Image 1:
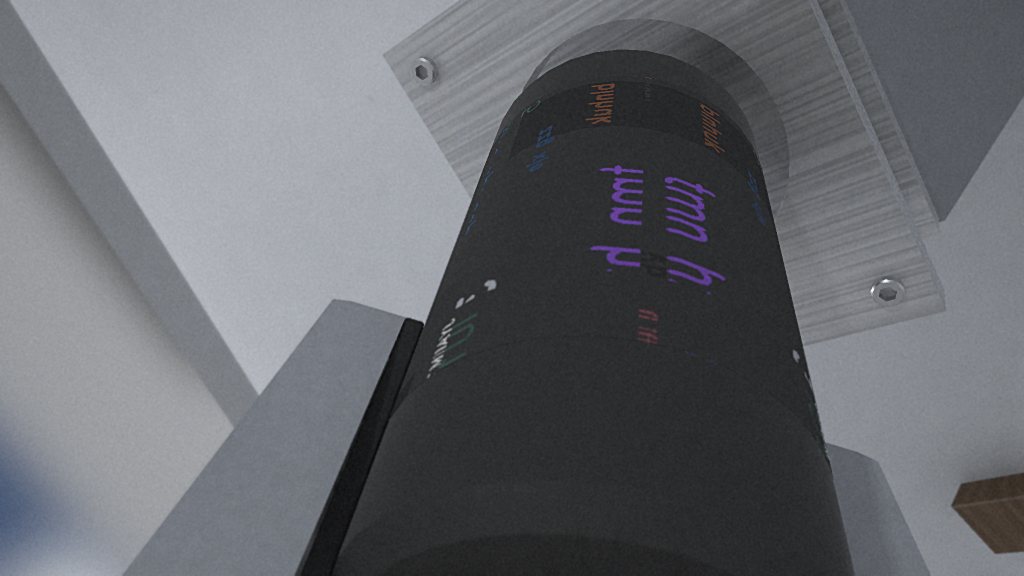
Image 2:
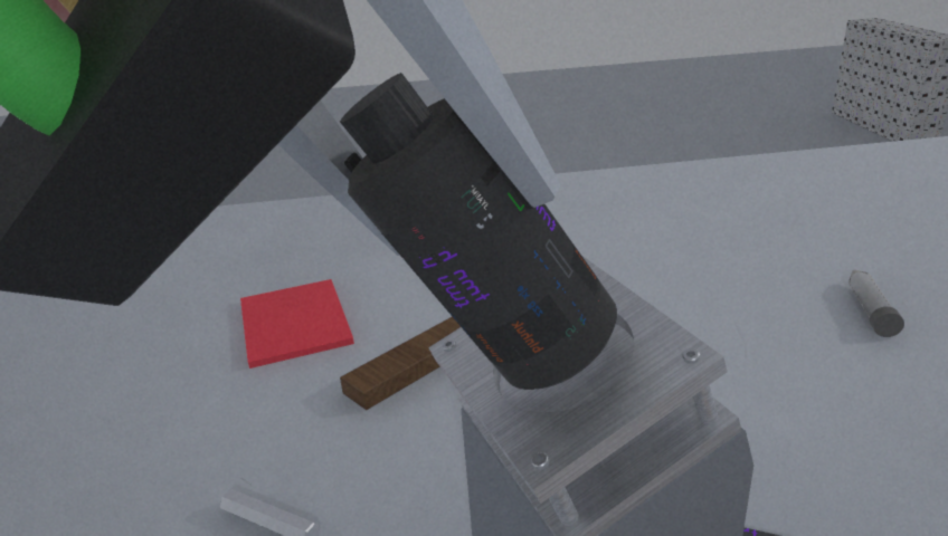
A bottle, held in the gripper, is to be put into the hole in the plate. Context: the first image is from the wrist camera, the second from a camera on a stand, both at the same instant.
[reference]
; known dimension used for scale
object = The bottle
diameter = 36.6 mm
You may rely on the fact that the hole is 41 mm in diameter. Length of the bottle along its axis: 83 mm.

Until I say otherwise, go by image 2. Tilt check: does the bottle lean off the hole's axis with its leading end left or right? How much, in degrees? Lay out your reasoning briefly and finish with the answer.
Leading end at (562, 343)
50 mm back along its center line: (455, 206)
If it were straight, that would be at (500, 196)
The difference has a component of 45.9 px left
At about 4.13 px/mm, that's 45.9 / 4.13 = 11.1 mm
Its back end leans asin(11.1 / 50) = 13° that way, so its leading end points right
Answer: right, 13 degrees
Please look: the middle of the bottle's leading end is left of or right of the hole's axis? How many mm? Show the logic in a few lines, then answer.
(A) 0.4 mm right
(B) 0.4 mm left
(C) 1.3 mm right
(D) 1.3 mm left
Leading end at (562, 343), hole at (561, 354)
Gap along the axis ≈ 4.5 mm
Pushed straight in, it lands at (566, 354)
Its miss has a component of 4.8 px right
Scale that way ≈ 3.59 px/mm
Offset = 4.8 / 3.59 = 1.3 mm
Answer: C
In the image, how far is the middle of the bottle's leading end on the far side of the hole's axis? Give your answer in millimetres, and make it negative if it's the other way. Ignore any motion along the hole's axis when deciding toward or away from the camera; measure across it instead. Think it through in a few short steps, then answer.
Image 2: leading end at (562, 343), hole at (561, 354)
Image 1: leading end at (621, 172), hole at (640, 165)
Let g be the gap along the axis, d the offset away from image 2's camera, and s the offset to the right in image 2
s ≈ 1.3 mm
In image 2 it looks 2.8 mm out along the axis: 0.74 g + 0.67 d = 2.8
In image 1 it looks -1.5 mm across the axis (right is positive): 0.72 d - 0.7 s = -1.5
Solving: g = 4.5 mm, d = -0.8 mm
Answer: -0.8
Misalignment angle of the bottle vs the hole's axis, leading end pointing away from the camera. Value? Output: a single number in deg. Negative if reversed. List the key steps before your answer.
If it were straight, the bottle would be seen about 48° from end-on
It's seen about 58° from end-on
Its back end leans 58 - 48 = 10° away from the camera, so its leading end points toward the camera
Answer: -10
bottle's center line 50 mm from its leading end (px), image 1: (600, 442)
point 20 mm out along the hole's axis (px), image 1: (596, 224)
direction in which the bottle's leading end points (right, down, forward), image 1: [0.15, -0.60, 0.79]
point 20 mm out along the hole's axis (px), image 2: (539, 302)
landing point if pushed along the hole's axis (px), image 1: (630, 160)
